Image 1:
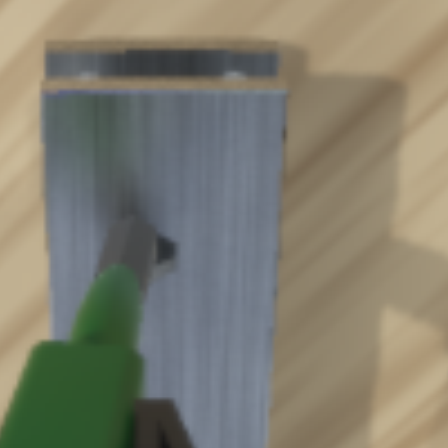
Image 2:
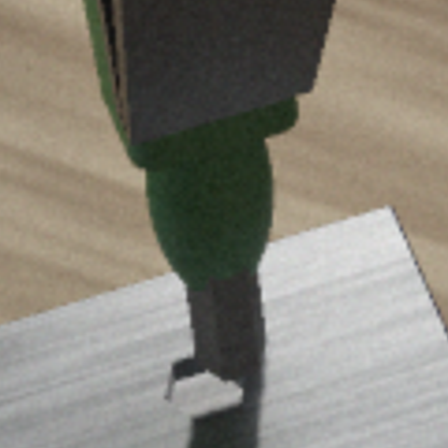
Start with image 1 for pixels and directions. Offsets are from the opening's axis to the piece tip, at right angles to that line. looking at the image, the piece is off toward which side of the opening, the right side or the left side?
the left side
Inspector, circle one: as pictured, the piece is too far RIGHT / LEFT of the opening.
Left
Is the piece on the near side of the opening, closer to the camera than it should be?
Yes
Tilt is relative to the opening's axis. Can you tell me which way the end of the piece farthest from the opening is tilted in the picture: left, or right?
Left
